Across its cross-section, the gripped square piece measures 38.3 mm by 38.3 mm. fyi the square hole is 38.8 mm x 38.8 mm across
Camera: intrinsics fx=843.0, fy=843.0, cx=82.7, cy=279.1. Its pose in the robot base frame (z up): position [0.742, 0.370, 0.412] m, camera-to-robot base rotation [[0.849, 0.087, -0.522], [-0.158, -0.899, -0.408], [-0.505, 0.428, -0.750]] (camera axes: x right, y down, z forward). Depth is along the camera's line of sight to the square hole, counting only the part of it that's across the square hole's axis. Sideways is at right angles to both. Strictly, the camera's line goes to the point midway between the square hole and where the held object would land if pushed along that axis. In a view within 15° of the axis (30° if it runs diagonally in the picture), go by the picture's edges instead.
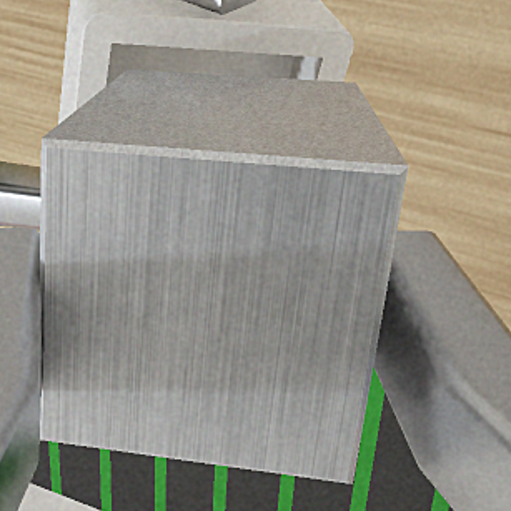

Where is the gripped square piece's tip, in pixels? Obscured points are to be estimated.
[228, 184]

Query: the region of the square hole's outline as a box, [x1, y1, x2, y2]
[87, 43, 323, 234]

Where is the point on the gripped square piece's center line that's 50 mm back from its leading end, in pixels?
[209, 284]

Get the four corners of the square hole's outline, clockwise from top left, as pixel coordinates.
[111, 43], [323, 57], [272, 234], [87, 227]

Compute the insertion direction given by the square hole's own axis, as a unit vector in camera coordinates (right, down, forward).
[-0.09, -0.61, 0.79]

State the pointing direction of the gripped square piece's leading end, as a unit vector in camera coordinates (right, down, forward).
[0.21, -0.35, 0.91]

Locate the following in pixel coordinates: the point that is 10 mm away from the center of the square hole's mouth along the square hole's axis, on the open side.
[209, 174]

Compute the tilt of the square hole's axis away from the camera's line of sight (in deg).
31.3°

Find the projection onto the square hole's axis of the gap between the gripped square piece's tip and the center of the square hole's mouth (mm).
13 mm

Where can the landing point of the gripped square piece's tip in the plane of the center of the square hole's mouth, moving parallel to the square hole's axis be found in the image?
[212, 147]

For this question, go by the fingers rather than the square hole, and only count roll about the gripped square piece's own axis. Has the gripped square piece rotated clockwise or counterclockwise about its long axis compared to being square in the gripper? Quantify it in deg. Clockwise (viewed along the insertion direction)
Clockwise, 1.0°

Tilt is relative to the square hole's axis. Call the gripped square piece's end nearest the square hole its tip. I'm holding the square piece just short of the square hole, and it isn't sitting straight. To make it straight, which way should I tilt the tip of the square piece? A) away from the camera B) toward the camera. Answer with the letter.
B

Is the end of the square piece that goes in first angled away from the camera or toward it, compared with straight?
away

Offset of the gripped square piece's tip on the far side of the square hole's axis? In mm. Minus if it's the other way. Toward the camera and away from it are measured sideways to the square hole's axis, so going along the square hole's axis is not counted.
1

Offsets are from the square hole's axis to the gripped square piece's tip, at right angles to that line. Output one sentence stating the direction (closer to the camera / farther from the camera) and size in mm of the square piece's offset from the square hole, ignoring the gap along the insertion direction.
The square piece is 1 mm farther from the camera.

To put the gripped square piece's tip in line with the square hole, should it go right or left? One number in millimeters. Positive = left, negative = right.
2

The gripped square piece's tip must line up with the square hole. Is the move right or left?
Left

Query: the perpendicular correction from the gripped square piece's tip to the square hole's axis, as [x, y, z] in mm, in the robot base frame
[-2.2, 0.6, 1.6]

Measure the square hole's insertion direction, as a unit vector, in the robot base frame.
[-0.54, 0.24, -0.81]

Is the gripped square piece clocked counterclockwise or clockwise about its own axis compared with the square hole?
Counterclockwise

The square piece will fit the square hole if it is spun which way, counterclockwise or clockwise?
clockwise

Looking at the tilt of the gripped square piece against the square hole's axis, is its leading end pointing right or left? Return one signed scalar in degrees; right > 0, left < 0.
8.4

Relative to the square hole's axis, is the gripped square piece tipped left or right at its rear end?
Left
